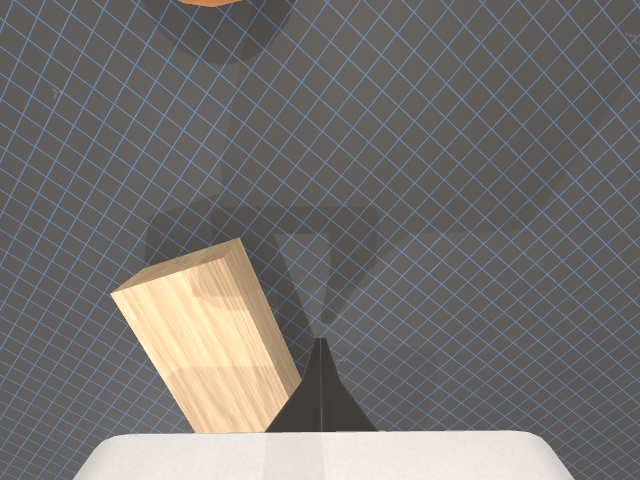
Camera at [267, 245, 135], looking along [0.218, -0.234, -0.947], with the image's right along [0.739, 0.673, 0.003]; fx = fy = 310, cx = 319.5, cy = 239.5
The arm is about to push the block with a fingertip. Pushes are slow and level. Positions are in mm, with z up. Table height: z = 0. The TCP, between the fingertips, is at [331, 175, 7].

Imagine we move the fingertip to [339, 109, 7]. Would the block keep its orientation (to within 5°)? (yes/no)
no

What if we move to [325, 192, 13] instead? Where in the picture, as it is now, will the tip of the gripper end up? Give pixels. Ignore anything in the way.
[335, 318]

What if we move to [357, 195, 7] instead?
[386, 345]

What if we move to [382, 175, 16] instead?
[395, 408]
